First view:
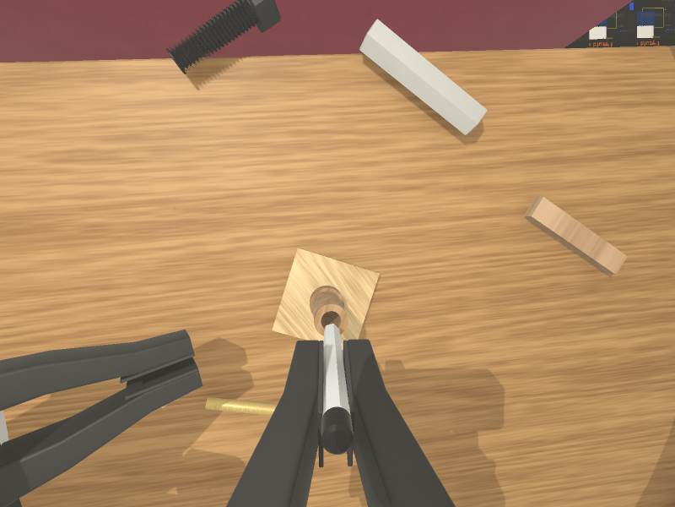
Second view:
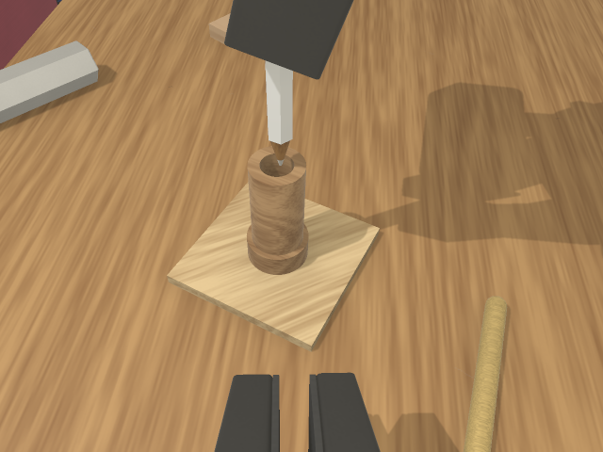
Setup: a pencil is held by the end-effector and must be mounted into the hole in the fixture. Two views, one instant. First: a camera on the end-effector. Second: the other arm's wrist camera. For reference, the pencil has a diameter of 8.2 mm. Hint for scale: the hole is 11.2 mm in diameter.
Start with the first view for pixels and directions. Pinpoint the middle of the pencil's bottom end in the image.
(331, 323)
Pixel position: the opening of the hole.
(331, 320)
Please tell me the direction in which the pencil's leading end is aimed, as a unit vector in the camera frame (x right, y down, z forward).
[-0.04, -0.09, 1.00]
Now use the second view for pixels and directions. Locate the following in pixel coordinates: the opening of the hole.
(276, 164)
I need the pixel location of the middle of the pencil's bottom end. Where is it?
(280, 165)
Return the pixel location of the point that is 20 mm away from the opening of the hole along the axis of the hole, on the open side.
(276, 114)
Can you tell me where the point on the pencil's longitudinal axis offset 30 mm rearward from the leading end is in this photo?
(279, 88)
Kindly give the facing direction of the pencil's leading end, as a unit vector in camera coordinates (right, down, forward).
[-0.02, 0.61, 0.79]
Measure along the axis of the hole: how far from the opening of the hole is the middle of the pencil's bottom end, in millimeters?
0 mm
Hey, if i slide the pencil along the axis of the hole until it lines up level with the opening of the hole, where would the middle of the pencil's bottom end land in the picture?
(280, 165)
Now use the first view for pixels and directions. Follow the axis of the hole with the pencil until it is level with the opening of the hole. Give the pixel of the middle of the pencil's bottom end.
(331, 323)
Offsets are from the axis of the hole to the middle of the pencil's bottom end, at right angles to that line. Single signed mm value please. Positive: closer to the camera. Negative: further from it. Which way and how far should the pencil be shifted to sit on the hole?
1
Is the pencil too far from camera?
Yes
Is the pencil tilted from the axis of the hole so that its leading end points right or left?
right
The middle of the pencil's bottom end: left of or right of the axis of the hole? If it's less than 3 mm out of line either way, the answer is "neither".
neither
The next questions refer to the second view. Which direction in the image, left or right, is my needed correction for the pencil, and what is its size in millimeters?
Left, 1 mm
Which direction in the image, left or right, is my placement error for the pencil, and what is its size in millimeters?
Right, 1 mm
